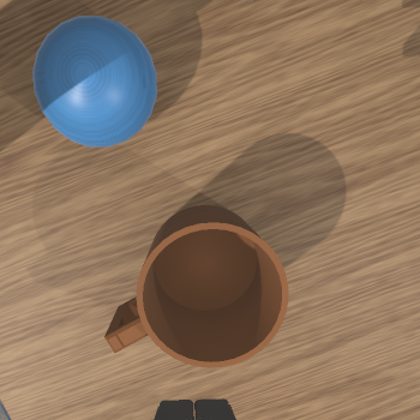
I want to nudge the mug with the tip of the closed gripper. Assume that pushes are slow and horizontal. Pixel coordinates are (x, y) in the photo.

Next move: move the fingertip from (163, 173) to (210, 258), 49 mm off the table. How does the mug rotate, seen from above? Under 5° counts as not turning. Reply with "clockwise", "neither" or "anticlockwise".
clockwise
